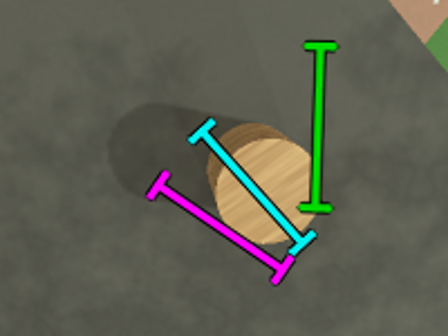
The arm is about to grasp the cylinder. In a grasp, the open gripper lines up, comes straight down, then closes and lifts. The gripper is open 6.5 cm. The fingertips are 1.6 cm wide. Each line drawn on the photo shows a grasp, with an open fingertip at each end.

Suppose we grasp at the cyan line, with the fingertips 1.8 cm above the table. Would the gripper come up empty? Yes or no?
No
